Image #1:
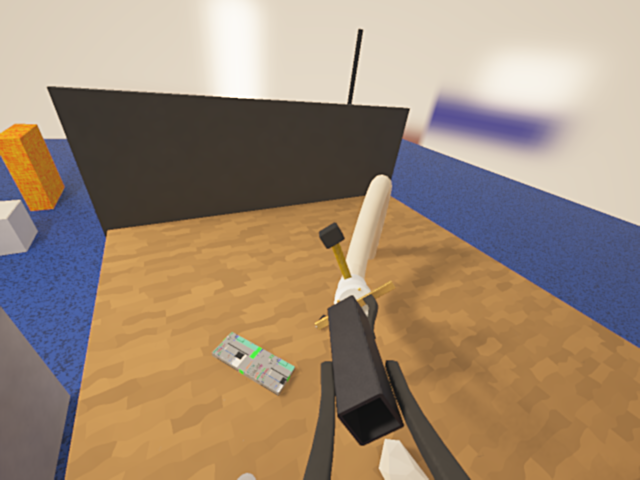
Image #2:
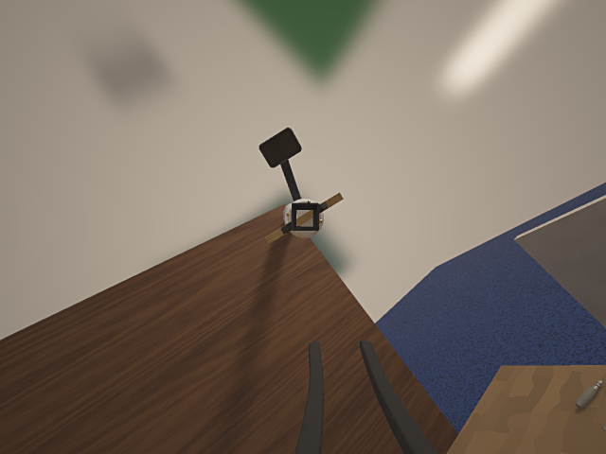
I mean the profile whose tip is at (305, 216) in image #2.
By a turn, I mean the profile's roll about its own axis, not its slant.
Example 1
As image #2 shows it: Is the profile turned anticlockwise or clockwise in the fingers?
Clockwise
